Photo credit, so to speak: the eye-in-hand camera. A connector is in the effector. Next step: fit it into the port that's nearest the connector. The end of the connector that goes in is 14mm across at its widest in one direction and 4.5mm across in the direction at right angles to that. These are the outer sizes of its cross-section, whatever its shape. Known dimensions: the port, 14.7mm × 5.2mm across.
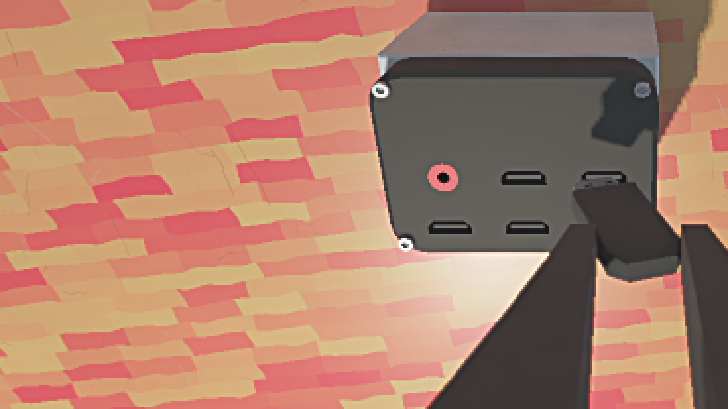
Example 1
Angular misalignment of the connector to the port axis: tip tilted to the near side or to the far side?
far side

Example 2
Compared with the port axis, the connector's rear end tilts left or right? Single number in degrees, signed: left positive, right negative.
-17.6

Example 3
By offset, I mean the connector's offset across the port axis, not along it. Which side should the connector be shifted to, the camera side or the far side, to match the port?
The far side, 4.1 mm.

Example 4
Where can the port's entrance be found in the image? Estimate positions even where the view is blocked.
[603, 177]

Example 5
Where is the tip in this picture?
[595, 185]

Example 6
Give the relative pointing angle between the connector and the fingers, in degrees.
18.5

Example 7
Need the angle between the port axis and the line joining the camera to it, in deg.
28.2

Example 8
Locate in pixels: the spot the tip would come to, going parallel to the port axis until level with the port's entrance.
[596, 165]

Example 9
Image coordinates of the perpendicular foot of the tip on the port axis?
[602, 197]
